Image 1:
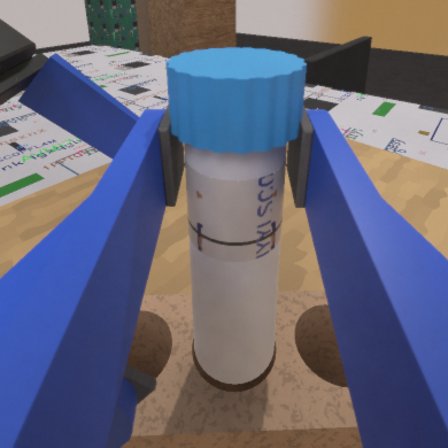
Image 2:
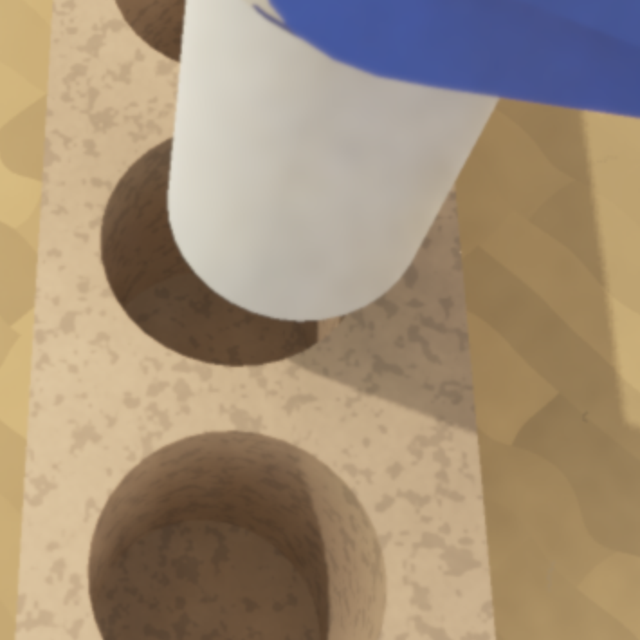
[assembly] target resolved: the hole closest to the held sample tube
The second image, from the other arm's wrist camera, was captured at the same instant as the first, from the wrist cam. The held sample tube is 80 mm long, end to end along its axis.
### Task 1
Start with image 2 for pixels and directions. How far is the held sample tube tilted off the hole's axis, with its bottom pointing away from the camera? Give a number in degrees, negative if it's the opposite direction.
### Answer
0
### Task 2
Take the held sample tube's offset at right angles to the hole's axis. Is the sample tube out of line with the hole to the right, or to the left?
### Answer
right
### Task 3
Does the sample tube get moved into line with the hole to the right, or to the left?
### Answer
left
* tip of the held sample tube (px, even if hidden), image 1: (234, 342)
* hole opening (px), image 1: (234, 344)
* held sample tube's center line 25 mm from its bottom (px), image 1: (234, 273)
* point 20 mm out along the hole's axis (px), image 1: (234, 294)
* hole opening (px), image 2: (233, 240)
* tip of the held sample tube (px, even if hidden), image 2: (293, 208)
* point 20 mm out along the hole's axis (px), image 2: (256, 132)
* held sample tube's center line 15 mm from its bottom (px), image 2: (319, 119)
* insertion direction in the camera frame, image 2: [0.04, 0.39, 0.92]
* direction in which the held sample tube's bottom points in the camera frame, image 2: [0.04, 0.40, 0.92]
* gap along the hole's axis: 7.4 mm
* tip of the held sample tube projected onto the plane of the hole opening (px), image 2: (282, 244)
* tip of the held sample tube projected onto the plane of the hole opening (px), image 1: (234, 361)
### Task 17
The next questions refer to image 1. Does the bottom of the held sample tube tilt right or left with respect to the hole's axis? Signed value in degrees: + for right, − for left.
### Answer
0
